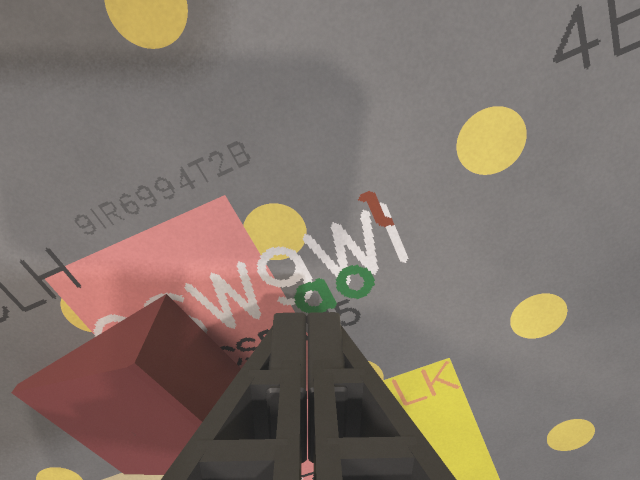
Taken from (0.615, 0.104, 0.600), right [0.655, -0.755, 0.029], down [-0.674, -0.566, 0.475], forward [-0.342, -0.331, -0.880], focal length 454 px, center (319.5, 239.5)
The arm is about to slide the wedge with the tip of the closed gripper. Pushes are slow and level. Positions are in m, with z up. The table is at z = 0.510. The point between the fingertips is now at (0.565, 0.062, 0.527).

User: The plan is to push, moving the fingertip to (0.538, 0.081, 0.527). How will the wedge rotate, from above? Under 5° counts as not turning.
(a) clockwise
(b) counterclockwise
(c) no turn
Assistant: b

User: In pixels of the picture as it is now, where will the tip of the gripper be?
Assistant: (160, 378)

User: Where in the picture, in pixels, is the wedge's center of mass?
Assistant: (155, 403)

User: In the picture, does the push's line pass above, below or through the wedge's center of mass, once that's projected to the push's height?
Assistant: Above it
